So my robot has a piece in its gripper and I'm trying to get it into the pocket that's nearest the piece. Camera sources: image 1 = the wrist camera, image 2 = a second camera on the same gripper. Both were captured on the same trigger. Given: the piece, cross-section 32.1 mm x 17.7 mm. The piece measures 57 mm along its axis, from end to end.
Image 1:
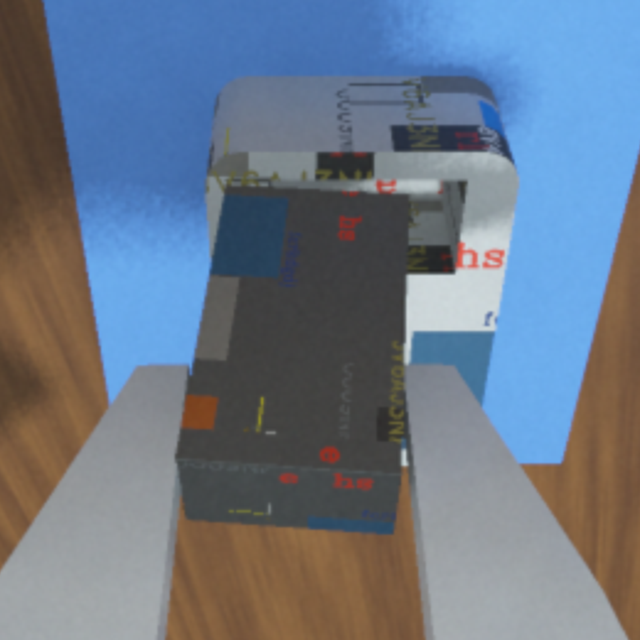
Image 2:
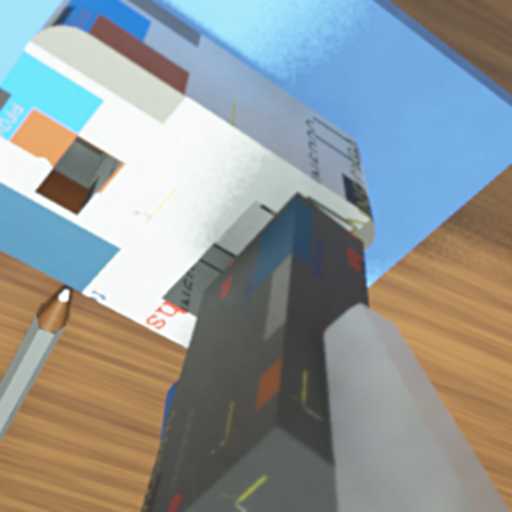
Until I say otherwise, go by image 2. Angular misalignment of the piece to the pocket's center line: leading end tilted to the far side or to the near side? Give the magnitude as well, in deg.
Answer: 10° to the far side
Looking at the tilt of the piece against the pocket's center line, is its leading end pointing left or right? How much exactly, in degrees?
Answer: 5° right
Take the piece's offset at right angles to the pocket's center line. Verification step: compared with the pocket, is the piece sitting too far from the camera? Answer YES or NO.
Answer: NO
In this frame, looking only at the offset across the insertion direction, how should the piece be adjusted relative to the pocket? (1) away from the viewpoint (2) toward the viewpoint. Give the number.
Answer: 1
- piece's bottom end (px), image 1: (316, 224)
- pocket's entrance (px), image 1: (365, 229)
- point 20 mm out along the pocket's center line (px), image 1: (371, 296)
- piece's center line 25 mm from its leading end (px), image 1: (305, 330)
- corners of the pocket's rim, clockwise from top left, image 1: (268, 180), (467, 180), (455, 274), (270, 274)
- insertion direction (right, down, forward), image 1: [0.00, -0.66, 0.75]
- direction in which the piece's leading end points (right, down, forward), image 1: [0.09, -0.78, 0.62]
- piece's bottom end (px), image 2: (282, 266)
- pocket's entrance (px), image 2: (244, 273)
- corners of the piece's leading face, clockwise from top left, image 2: (297, 190), (363, 240), (267, 336), (204, 290)
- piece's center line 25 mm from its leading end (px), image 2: (272, 352)
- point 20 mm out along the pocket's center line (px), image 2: (240, 352)
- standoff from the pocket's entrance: 3 mm
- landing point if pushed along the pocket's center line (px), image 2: (281, 255)
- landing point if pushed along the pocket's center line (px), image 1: (316, 215)
